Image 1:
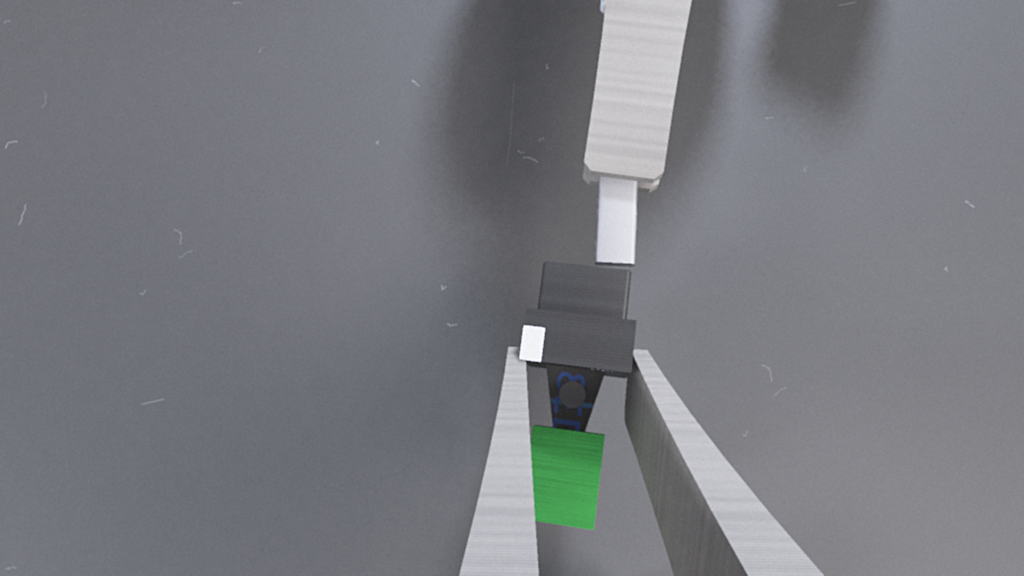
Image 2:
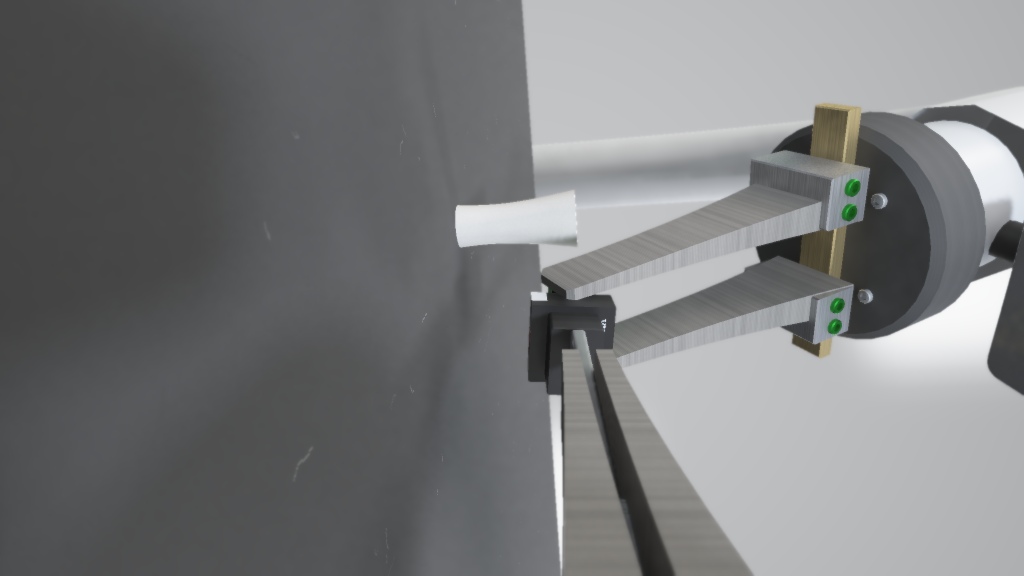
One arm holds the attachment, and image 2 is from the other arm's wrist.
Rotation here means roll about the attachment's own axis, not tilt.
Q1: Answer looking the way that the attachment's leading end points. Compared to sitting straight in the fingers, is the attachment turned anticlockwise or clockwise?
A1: anticlockwise
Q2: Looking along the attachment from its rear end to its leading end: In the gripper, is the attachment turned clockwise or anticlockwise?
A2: anticlockwise
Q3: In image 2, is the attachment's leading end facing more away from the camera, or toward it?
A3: toward
